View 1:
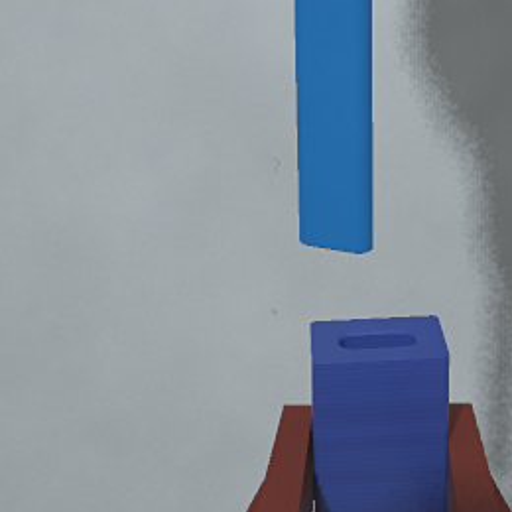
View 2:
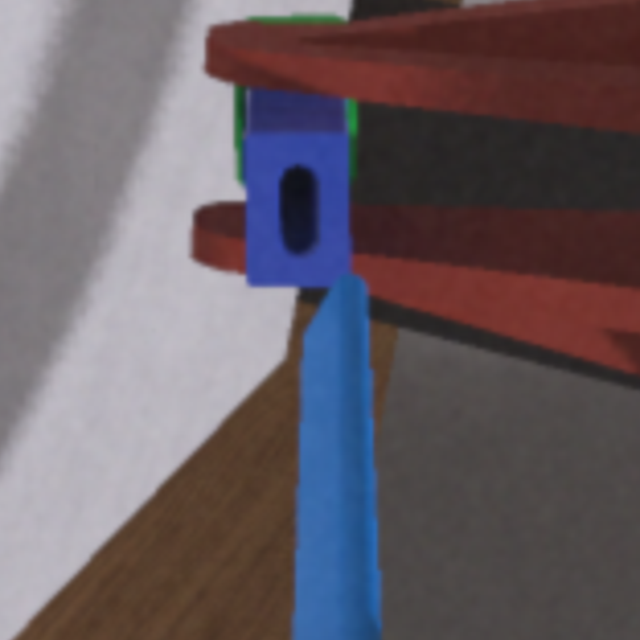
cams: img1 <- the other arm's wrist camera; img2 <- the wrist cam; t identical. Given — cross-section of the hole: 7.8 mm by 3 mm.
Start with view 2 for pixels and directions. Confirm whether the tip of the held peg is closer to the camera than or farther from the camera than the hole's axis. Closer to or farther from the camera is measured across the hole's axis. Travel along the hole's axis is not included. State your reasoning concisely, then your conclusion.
View 2: tip at [334, 314], hole at [297, 211]
View 1: tip at [336, 245], hole at [377, 338]
Let g be the gap along the axis, d the offset away from view 2's camera, and s the offset to the right in view 2
s ≈ 2.7 mm
In view 2 it looks 8.1 mm out along the axis: 0.35 g + 0.94 d - 0.02 s = 8.1
In view 1 it looks 8.7 mm out along the axis: 0.87 g - 0.06 d - 0.48 s = 8.7
Solving: g = 11.8 mm, d = 4.3 mm
Answer: farther
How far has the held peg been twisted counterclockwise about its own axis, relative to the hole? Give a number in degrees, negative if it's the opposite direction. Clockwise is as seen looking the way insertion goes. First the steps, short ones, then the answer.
Across its tip, its midline runs from [319, 306] to [349, 321]
Matched to the hole, that would run from [317, 314] to [352, 314]
So it's rolled about 29° clockwise
Answer: -29
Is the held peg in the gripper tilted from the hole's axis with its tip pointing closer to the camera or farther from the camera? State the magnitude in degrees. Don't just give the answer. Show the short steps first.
If it were straight, the held peg would be seen about 23° from end-on
It's seen about 23° from end-on
Its rear end leans 23 - 23 = 0°
Answer: 0°
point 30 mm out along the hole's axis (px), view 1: [377, 50]
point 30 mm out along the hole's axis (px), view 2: [300, 363]
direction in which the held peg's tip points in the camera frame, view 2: [-0.01, -0.23, 0.97]
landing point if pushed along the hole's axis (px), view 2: [331, 258]
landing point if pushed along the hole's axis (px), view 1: [337, 355]
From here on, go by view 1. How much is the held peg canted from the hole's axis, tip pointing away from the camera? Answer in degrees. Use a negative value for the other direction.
-1
